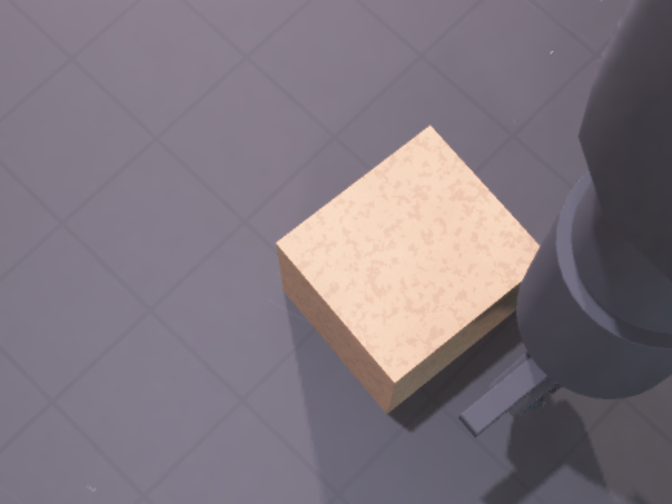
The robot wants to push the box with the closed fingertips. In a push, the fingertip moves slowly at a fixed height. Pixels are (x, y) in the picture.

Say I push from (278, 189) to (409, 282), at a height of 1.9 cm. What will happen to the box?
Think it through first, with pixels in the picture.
In the picture, it goes mostly right.
The center of mass is at (407, 275). Projected to the push's height, it's at (406, 283).
The push's line passes through the center of mass.
Pushing right, through the center of mass, slides it with almost no turn.
Answer: It slides along with almost no turn.
